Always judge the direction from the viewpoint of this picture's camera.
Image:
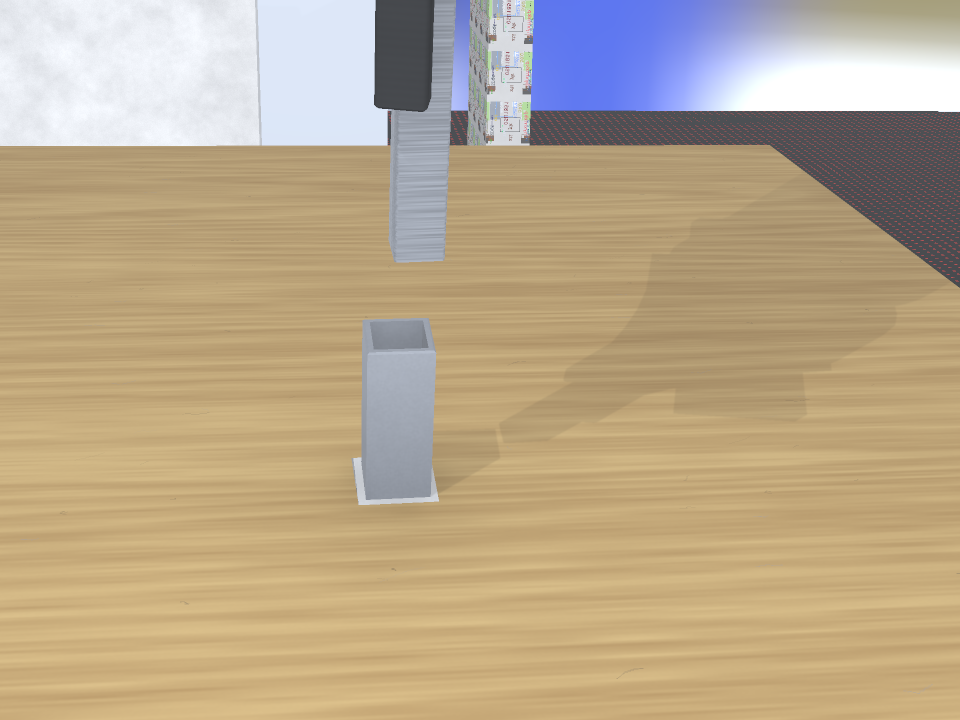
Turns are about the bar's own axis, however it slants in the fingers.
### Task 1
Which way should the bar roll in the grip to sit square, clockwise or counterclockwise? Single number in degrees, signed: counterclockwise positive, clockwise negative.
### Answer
-15.5
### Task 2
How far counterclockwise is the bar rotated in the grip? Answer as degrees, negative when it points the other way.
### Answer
15.5
